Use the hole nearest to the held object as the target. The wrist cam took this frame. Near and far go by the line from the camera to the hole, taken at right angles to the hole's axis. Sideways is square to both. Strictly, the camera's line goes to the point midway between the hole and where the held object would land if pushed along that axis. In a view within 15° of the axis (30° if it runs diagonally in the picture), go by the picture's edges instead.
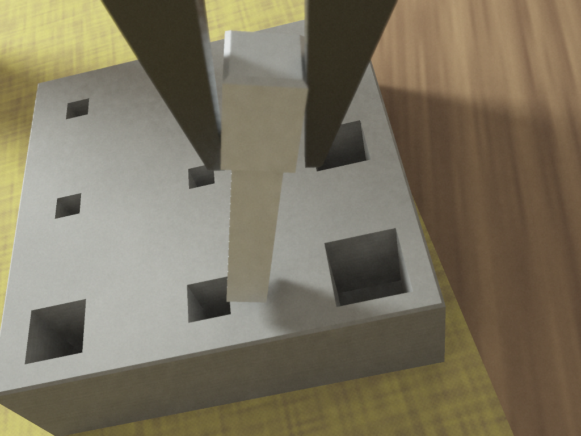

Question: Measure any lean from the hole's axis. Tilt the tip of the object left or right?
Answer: Right
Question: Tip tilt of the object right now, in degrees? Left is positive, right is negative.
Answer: +16°
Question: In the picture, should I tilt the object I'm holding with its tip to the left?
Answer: No
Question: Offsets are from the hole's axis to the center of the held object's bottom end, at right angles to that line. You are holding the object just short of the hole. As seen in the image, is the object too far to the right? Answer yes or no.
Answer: Yes
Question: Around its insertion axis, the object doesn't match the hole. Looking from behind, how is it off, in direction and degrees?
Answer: Clockwise by 5°
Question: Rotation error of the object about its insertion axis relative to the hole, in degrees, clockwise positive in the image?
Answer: +5
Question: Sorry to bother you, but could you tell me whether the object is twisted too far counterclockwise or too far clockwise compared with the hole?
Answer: Clockwise
